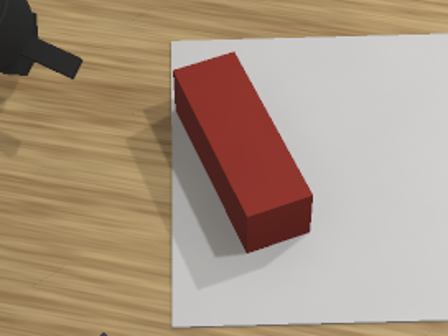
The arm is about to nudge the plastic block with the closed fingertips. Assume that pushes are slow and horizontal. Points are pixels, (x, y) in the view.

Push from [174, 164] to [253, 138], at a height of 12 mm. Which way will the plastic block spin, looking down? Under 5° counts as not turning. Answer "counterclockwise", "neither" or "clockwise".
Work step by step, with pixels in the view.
In the view, it goes mostly right.
The center of mass is at [240, 150]. Projected to the push's height, it's at [240, 156].
The push's line passes above the center of mass.
Pushing right, above the center of mass, turns it clockwise.
Answer: clockwise
